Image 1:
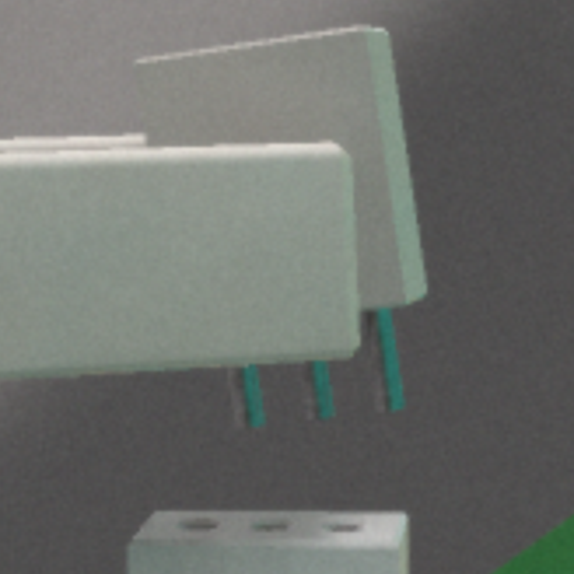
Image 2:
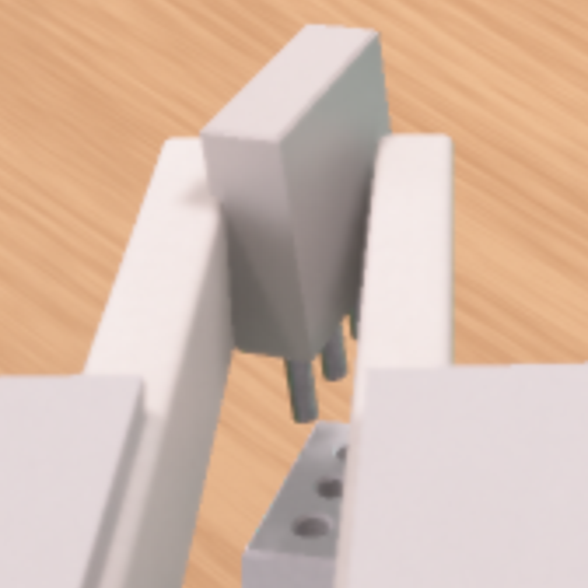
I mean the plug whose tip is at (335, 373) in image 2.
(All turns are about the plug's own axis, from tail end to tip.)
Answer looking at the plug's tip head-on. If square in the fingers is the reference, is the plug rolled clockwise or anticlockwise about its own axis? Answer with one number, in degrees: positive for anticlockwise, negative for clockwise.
22
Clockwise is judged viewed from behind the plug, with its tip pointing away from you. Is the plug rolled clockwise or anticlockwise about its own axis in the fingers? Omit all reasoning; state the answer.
clockwise
